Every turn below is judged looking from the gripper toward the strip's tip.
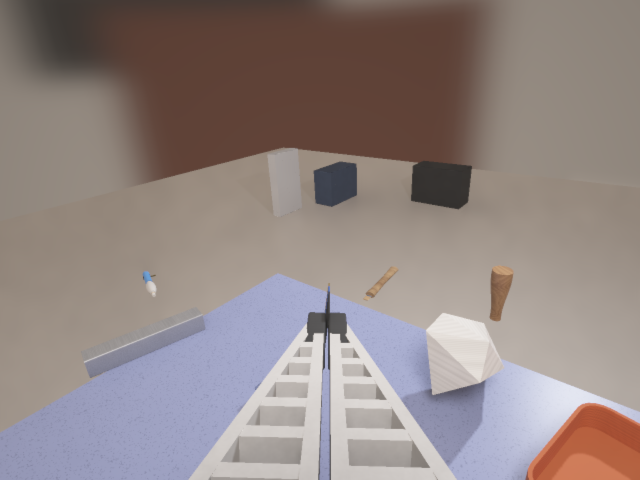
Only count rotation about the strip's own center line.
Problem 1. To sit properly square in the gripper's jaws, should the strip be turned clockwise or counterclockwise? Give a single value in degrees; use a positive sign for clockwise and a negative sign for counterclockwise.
-6
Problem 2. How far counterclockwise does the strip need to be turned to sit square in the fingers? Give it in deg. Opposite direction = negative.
6
